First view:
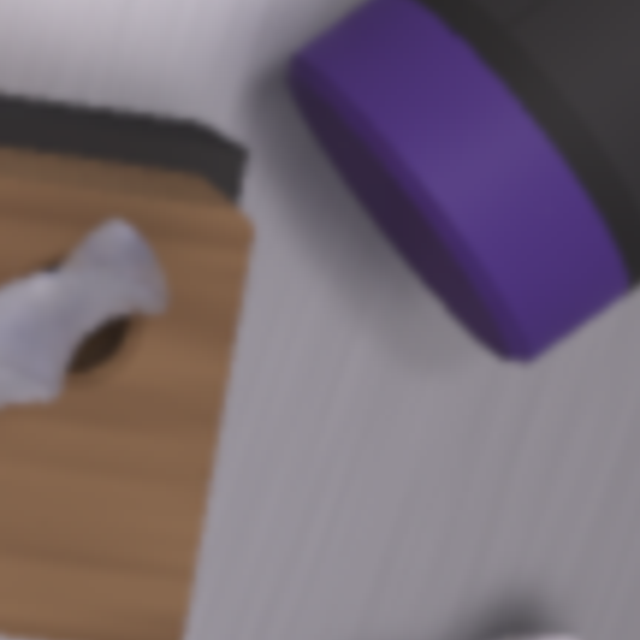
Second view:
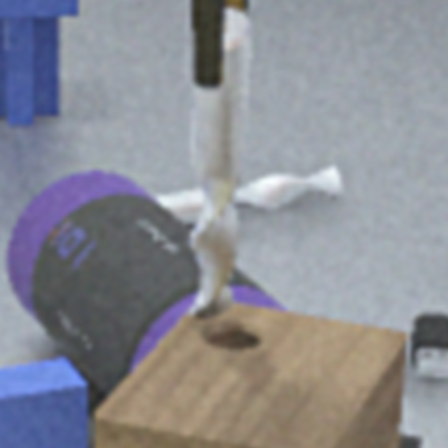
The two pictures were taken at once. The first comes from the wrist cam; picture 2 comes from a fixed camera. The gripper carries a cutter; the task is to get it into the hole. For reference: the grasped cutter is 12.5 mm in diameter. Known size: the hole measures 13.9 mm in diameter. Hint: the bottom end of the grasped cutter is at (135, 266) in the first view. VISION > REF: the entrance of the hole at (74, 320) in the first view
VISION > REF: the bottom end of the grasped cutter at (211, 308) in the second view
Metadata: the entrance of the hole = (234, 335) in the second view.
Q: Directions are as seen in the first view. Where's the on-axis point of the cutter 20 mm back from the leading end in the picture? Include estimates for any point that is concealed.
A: (68, 314)
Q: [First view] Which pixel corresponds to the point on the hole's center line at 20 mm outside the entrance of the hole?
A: (91, 360)
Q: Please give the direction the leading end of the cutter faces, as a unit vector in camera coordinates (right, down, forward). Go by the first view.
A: [0.48, -0.23, 0.85]
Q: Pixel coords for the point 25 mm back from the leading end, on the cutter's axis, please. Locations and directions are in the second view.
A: (213, 247)
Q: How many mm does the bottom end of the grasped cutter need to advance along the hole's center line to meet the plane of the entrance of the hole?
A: 4 mm
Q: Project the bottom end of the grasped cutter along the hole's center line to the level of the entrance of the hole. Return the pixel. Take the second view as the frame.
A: (211, 321)
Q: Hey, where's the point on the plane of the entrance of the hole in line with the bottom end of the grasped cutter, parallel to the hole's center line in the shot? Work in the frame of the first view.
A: (131, 260)
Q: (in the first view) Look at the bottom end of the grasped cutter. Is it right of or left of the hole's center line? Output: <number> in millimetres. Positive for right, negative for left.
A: 7
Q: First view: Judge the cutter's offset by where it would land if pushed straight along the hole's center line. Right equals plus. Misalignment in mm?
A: 7 mm
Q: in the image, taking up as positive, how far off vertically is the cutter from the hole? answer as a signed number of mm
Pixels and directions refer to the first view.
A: +7 mm
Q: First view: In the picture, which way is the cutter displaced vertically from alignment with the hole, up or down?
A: Up
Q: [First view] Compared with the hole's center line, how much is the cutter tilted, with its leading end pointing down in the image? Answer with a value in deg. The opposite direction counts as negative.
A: -5.7
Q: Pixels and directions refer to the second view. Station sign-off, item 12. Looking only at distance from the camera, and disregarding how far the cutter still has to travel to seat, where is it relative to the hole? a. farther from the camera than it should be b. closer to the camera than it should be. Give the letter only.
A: a
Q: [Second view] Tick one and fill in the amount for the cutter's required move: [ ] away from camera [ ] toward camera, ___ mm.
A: Toward camera, 8 mm
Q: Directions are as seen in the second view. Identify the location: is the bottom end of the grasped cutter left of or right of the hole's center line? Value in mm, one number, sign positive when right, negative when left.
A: -6
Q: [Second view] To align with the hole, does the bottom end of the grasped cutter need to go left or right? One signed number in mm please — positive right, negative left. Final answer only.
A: 6
